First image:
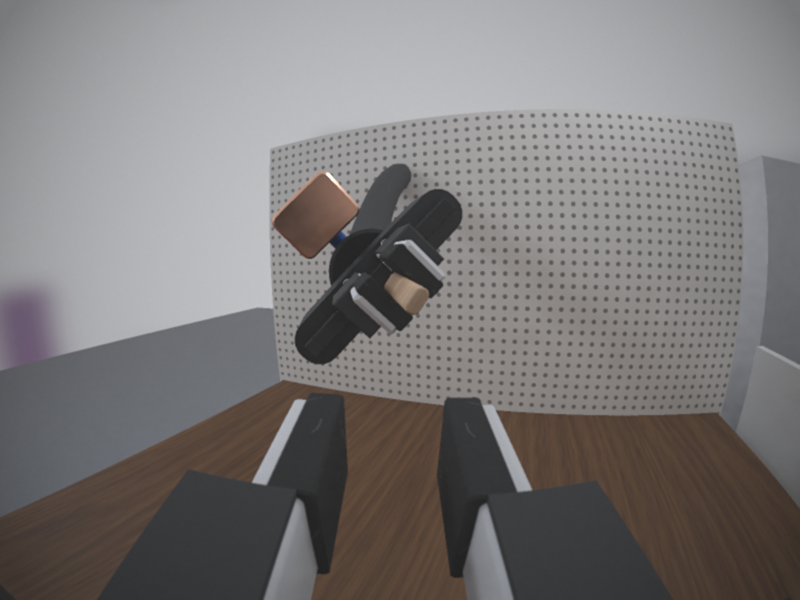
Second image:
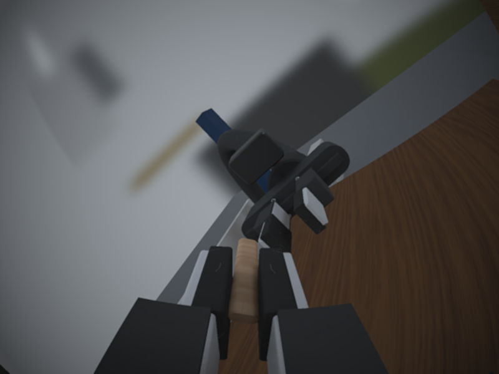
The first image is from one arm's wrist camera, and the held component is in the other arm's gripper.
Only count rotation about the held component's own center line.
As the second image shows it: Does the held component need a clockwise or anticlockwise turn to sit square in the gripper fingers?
Anticlockwise
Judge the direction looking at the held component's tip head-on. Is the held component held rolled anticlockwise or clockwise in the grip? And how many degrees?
11° anticlockwise
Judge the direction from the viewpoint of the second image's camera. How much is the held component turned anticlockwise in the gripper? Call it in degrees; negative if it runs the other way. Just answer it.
-11
